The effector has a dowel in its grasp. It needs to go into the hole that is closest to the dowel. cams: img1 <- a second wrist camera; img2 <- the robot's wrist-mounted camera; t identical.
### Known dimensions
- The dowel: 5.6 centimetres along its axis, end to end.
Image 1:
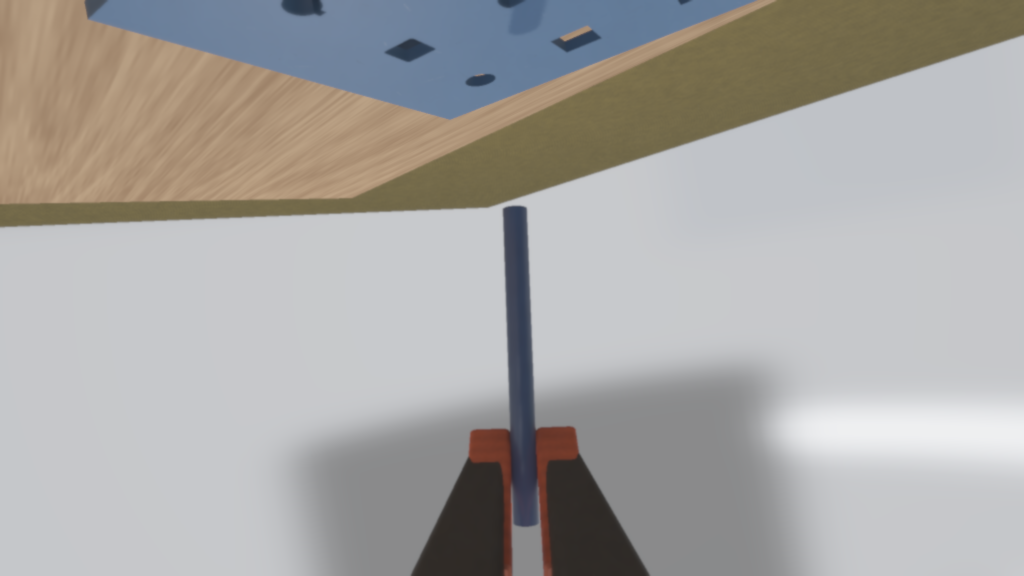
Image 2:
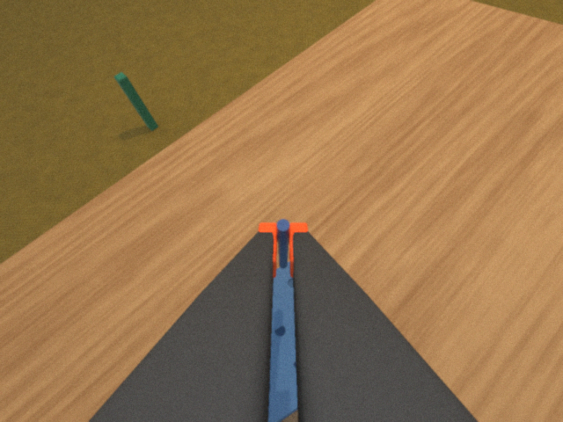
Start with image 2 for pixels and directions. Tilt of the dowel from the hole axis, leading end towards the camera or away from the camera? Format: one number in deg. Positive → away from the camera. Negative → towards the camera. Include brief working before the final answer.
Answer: Leading end at [283, 264]
50 mm back along its center line: [283, 230]
If it were straight, that would be at [264, 214]
The difference has a component of 20.3 px towards the camera
At about 2.27 px/mm, that's 20.3 / 2.27 = 8.9 mm
Its back end leans asin(8.9 / 50) = 10° that way, so its leading end points away from the camera
=> +10
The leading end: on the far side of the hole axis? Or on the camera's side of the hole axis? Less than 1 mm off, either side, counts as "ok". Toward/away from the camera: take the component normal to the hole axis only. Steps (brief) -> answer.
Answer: Image 2: leading end at [283, 264], hole at [292, 282]
Image 1: leading end at [514, 208], hole at [480, 80]
Let g be the gap along the axis, d the offset away from image 2's camera, and s the offset to the right in image 2
s ≈ -1.3 mm
In image 2 it looks 10.4 mm out along the axis: 0.34 g + 0.94 d + 0.01 s = 10.4
In image 1 it looks 22.9 mm out along the axis: 0.94 g + 0.33 d + 0.11 s = 22.9
Solving: g = 23.6 mm, d = 2.5 mm
=> Far side
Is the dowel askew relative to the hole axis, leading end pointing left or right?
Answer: Left
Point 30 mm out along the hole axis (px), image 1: [509, 243]
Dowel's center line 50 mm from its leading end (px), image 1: [524, 488]
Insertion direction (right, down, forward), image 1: [-0.18, -0.98, -0.02]
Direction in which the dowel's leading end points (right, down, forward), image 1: [-0.03, -0.99, 0.12]
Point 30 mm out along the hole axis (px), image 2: [285, 262]
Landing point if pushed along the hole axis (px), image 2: [288, 279]
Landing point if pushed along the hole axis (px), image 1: [492, 82]
